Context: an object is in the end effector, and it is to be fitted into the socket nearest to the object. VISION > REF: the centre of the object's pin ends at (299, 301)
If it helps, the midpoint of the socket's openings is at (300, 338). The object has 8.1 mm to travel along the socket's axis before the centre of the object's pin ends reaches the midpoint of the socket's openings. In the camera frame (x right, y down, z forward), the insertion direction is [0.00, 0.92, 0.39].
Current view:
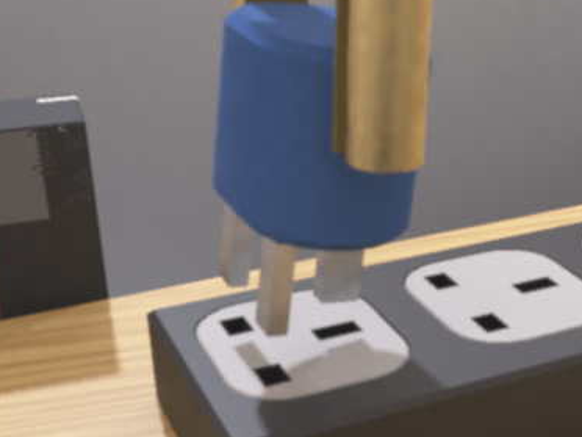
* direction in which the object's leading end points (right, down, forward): [-0.14, 0.93, 0.33]
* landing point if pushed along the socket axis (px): (301, 339)
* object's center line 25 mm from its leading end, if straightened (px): (291, 178)
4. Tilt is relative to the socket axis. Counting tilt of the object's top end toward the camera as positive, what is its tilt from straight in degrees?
-2°
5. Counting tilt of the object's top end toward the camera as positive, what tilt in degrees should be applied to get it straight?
2°
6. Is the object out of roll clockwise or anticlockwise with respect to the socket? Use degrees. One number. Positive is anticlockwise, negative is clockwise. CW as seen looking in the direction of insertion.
1
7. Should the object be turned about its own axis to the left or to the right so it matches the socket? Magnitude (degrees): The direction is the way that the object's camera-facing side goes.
left, 1°
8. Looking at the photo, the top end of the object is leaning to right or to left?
right
